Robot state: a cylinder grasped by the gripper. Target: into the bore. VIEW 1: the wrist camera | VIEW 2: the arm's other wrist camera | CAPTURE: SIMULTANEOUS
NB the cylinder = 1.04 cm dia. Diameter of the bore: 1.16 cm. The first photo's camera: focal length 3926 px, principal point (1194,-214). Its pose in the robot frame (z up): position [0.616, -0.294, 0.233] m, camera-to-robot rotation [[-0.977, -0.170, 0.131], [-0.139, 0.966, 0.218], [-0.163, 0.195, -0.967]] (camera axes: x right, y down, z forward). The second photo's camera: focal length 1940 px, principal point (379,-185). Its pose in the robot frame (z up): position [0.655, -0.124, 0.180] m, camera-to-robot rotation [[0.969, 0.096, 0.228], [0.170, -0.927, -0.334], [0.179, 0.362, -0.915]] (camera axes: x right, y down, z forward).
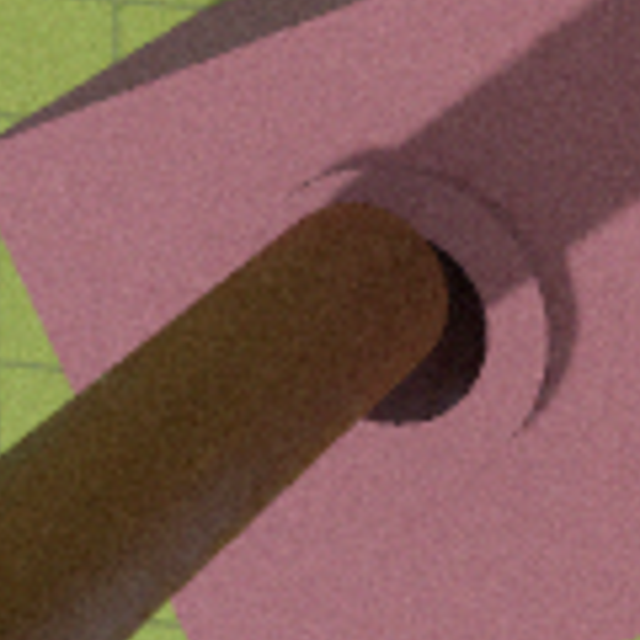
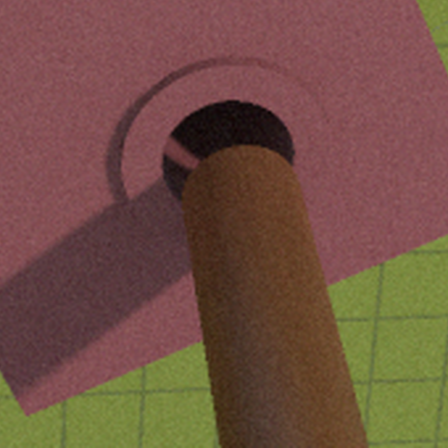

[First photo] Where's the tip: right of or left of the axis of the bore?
Left

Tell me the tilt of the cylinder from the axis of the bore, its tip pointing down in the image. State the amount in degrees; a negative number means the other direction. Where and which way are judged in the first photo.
0

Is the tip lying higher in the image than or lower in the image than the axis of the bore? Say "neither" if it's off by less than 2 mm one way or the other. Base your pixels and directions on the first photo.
Higher
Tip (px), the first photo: (358,292)
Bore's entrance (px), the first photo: (388,326)
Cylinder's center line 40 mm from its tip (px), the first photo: (32,573)
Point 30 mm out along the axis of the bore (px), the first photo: (165,530)
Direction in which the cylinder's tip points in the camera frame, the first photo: [0.16, -0.20, 0.97]
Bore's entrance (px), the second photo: (228,159)
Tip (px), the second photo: (241,197)
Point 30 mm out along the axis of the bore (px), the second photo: (273,375)
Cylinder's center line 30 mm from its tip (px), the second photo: (288,422)
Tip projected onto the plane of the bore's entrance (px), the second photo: (238,185)
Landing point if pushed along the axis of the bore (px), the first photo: (371,280)
